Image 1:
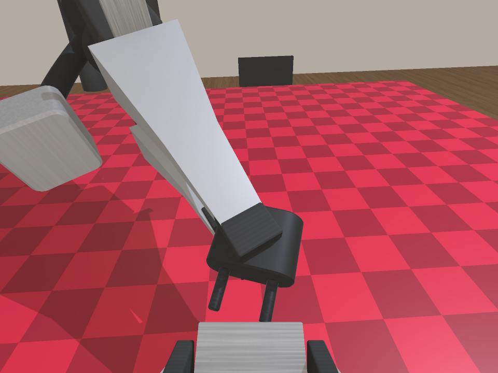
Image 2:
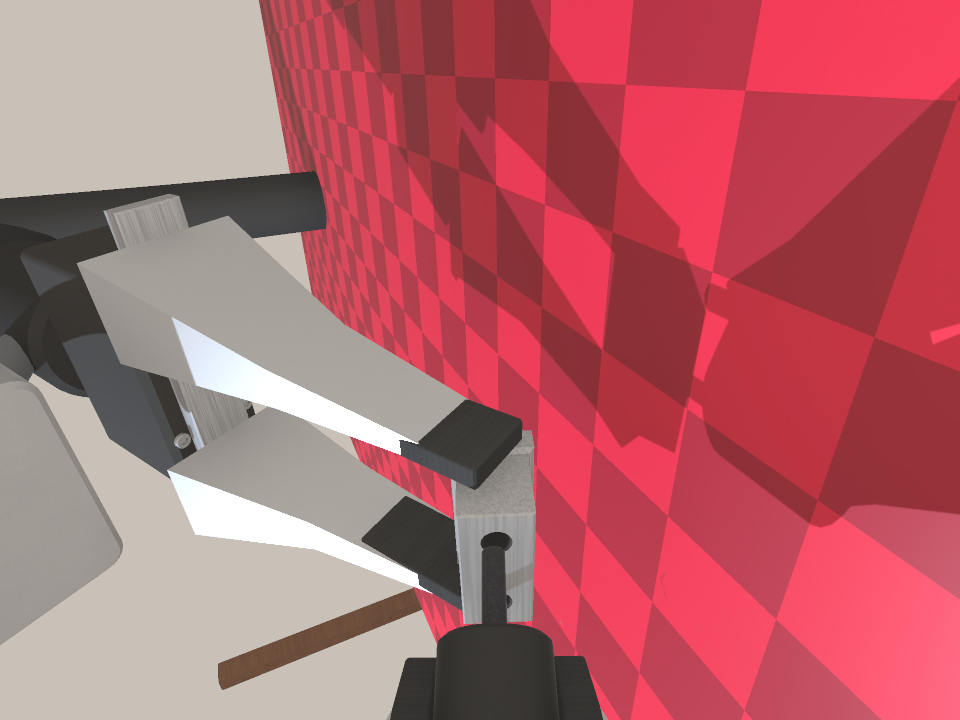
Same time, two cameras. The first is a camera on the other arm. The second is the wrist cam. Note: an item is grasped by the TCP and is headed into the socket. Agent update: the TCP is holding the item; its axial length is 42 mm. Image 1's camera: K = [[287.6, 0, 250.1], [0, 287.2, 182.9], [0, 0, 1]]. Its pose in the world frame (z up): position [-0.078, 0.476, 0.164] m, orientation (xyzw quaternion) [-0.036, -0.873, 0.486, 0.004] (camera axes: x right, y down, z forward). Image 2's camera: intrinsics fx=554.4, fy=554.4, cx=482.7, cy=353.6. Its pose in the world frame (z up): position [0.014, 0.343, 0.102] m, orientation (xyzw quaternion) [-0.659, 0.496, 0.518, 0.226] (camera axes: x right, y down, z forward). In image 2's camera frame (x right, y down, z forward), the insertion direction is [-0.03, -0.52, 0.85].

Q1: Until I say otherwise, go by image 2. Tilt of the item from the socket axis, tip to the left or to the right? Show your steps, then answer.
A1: Tip at (493, 571)
20 mm back along its center line: (495, 686)
If it were straight, that would be at (499, 674)
The difference has a component of 4.6 px to the left
At about 5.88 px/mm, that's 4.6 / 5.88 = 0.8 mm
Its rear end leans asin(0.8 / 20) = 2° that way, so its tip points to the right
Final answer: right
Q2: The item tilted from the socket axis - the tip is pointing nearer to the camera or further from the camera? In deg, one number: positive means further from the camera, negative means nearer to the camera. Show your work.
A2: If it were straight, the item would be seen about 53° from end-on
It's seen about 67° from end-on
Its rear end leans 67 - 53 = 14° further from the camera, so its tip points nearer to the camera
Final answer: -14
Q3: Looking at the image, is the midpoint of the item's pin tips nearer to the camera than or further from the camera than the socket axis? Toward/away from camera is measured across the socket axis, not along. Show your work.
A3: Image 2: tip at (493, 571), socket at (497, 573)
Image 1: tip at (238, 316), socket at (250, 325)
Let g be the gap along the axis, d the offset away from image 2's camera, and s the offset to the right in image 2
s ≈ -0.7 mm
In image 2 it looks -0.4 mm out along the axis: 0.8 g + 0.6 d = -0.4
In image 1 it looks -4.3 mm across the axis (right is positive): 1.0 d - 0.02 s = -4.3
Solving: g = 2.7 mm, d = -4.3 mm
Final answer: nearer
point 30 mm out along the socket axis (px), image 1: (250, 245)
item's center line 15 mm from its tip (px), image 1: (248, 275)
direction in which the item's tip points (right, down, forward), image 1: [-0.24, 0.81, -0.53]
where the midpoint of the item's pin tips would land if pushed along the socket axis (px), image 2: (492, 560)
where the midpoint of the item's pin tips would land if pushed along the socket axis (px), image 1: (238, 325)
